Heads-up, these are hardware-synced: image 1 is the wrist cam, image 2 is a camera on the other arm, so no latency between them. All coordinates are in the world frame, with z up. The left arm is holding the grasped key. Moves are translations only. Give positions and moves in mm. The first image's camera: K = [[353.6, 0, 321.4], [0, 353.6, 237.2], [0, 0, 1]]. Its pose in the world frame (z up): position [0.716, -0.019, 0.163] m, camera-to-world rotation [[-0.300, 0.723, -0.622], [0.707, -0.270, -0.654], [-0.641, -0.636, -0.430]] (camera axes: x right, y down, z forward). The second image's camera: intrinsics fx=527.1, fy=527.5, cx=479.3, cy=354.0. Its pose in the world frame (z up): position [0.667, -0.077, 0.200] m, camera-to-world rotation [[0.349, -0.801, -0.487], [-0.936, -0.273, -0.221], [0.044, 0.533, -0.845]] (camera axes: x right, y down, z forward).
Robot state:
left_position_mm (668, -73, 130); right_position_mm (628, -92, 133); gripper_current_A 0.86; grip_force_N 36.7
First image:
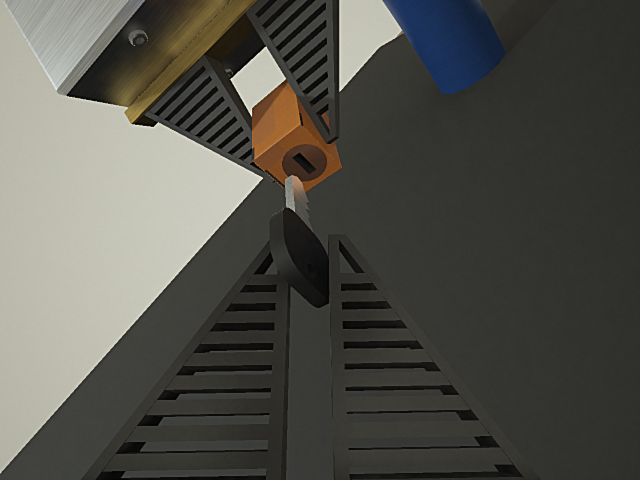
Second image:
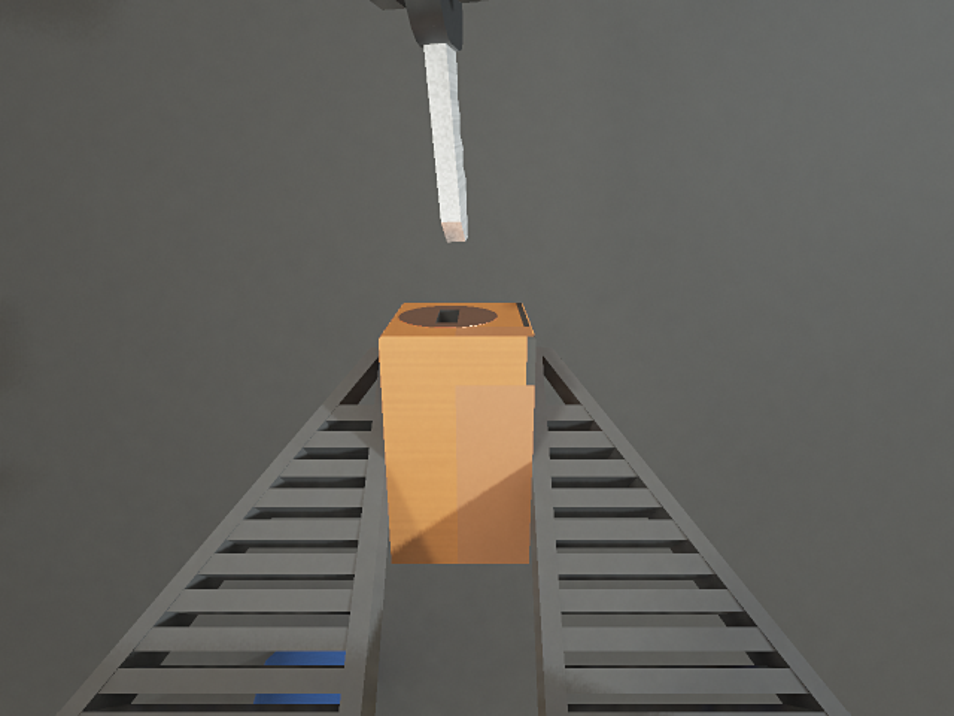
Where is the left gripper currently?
(668, -73, 130)

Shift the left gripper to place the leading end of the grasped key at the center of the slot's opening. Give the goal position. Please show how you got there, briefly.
Now at (668, -73, 130)
Move by (-11, -3, -1)
x: 668 - 11 = 657
y: -73 - 3 = -76
z: 130 - 1 = 129
Answer: (657, -76, 129)
